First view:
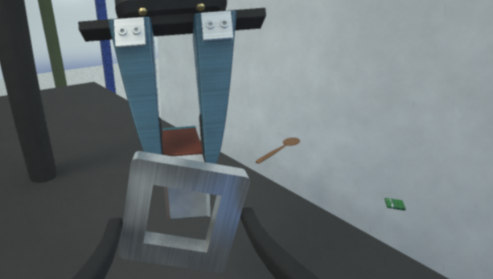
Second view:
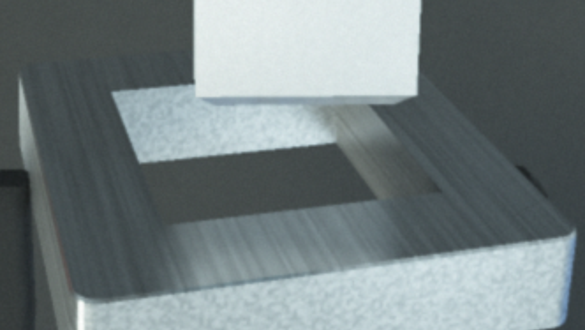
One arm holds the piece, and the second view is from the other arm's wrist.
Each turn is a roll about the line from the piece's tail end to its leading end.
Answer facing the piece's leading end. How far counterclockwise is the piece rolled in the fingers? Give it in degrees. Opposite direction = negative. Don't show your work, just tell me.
14.3
